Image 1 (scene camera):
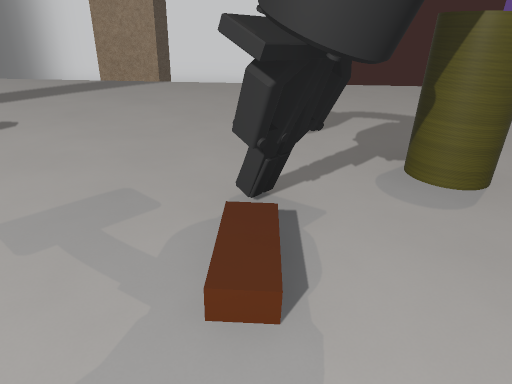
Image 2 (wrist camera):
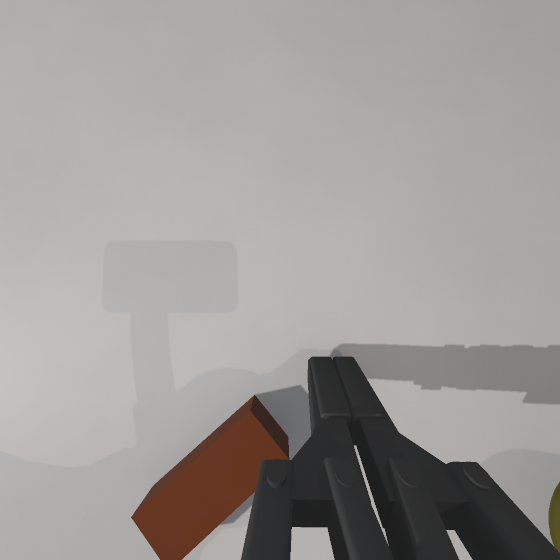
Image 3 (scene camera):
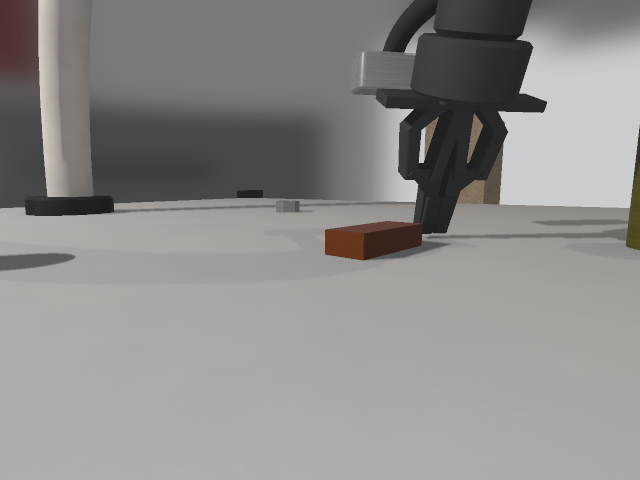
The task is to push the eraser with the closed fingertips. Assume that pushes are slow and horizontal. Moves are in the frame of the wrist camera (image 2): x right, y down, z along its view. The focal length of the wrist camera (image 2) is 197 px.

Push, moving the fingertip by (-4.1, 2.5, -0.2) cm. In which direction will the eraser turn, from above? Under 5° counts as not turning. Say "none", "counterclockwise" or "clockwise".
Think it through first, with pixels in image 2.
The push goes from (330, 368) to (233, 431).
In image 2, it goes mostly left.
The center of mass is at (216, 473).
The push's line passes above the center of mass.
Pushing left, above the center of mass, turns it counterclockwise.
Answer: counterclockwise

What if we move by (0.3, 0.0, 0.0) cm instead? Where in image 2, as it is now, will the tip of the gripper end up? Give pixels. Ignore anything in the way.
(339, 368)

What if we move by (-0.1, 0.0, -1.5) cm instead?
(337, 387)

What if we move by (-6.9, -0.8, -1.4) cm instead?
(147, 363)
